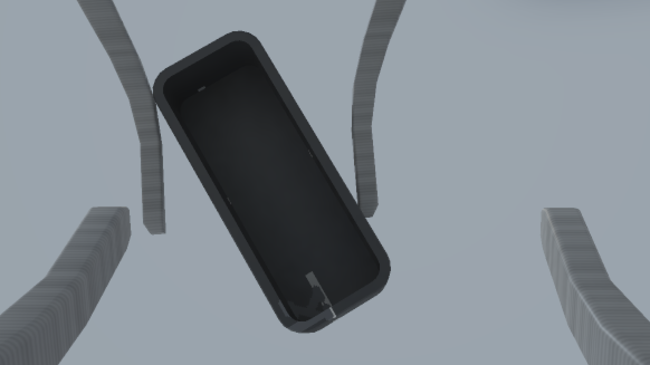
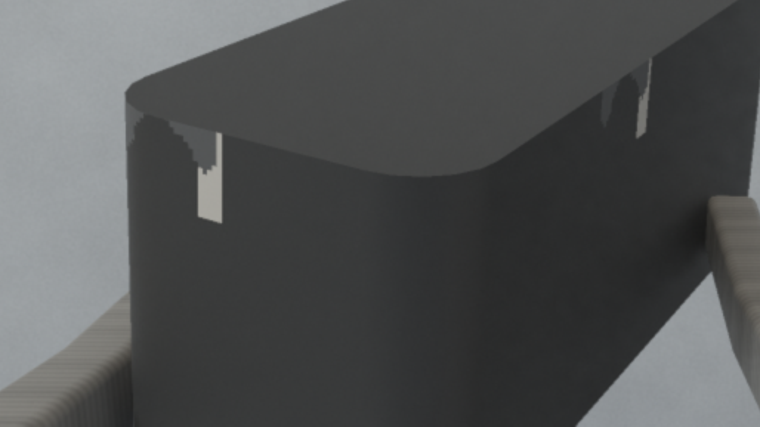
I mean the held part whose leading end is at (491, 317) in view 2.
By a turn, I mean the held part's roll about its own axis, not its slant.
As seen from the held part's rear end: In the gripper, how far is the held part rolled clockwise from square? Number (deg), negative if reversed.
+26

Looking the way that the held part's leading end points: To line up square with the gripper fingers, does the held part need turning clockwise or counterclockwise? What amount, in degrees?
26° counterclockwise

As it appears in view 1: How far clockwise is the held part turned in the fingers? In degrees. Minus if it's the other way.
-26

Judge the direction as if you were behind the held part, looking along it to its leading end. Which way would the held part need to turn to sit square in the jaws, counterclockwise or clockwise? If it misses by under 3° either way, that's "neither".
counterclockwise
